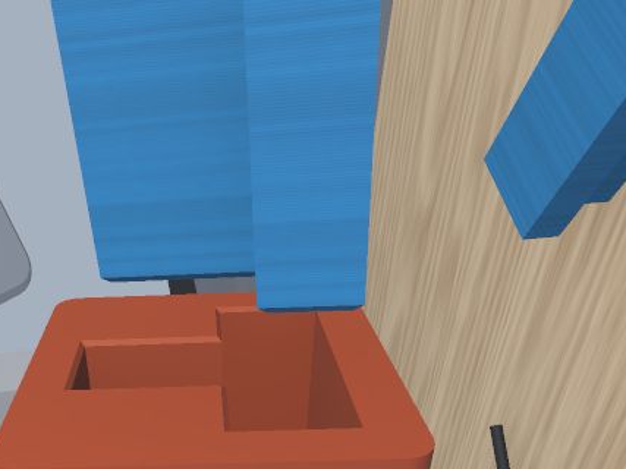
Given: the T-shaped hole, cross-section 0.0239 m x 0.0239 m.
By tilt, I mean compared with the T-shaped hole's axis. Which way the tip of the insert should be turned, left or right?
It should be turned to the left.

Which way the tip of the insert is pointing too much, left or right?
It points too much to the right.

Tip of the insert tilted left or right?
Right

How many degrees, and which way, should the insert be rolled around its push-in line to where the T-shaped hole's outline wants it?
9° counterclockwise.

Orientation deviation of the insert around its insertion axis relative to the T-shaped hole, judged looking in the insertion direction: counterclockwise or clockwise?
clockwise

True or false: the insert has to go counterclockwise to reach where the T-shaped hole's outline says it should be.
True.

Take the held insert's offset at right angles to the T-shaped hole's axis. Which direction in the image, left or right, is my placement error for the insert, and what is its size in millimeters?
Right, 2.2 mm
